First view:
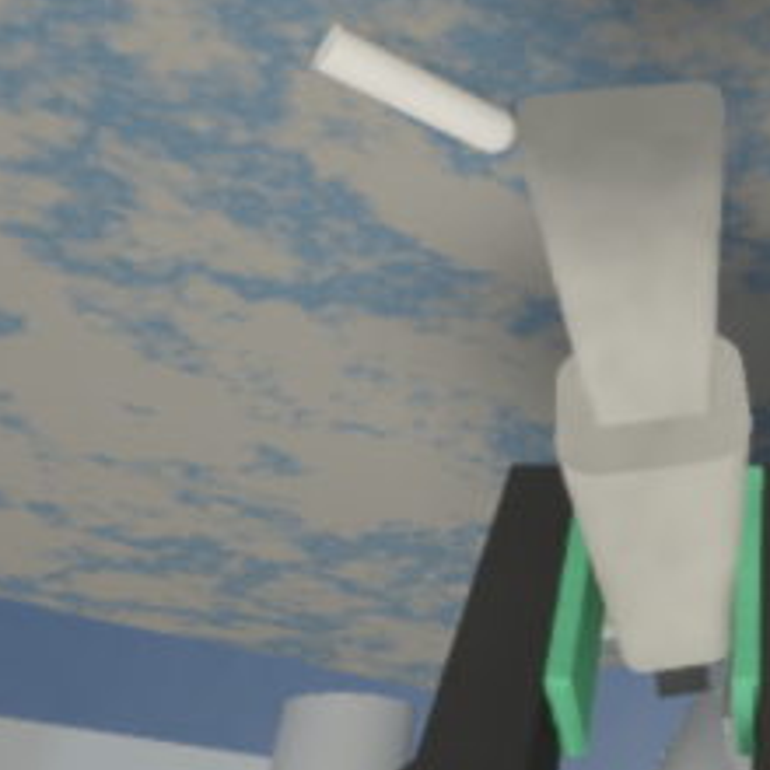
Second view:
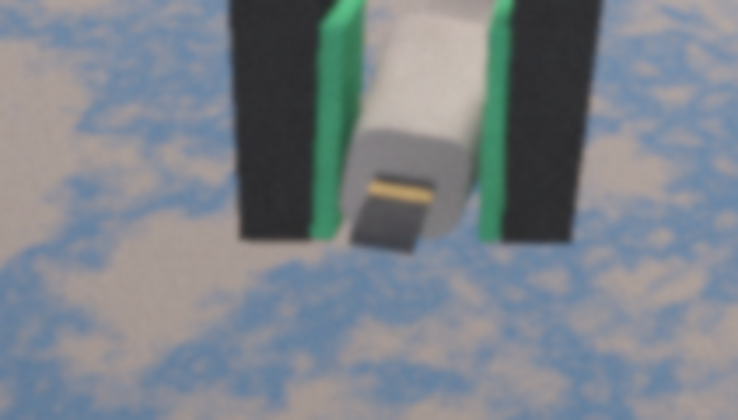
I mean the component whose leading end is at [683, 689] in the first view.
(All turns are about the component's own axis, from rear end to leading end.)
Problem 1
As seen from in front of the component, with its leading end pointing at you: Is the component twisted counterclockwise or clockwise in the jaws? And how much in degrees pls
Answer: 9° clockwise

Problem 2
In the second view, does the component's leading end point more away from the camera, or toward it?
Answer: toward
